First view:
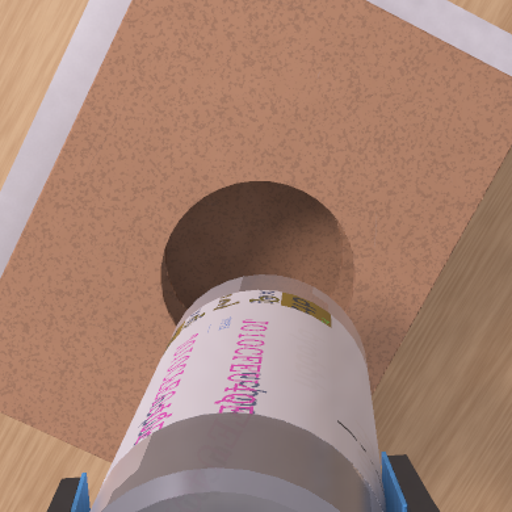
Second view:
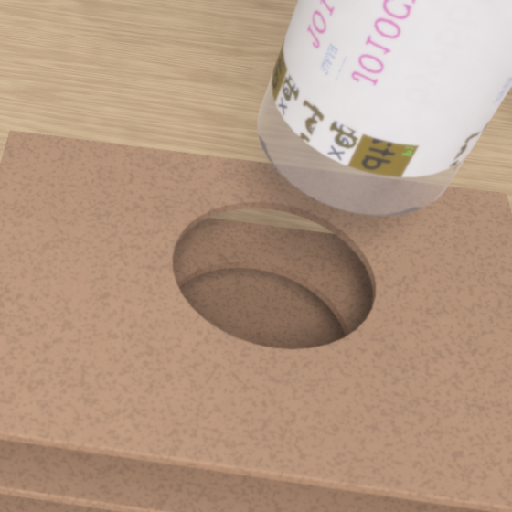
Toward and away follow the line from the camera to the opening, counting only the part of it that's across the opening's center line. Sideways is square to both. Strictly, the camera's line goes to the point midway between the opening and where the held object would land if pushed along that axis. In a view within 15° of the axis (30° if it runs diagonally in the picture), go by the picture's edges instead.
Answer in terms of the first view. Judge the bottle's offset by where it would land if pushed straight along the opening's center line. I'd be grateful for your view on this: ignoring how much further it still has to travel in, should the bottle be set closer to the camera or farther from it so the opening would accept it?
closer
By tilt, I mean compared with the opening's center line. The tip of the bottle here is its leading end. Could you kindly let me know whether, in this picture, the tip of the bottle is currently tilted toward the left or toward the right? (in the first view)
The tip is tilted toward the right.
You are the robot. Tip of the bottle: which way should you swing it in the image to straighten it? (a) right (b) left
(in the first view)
b
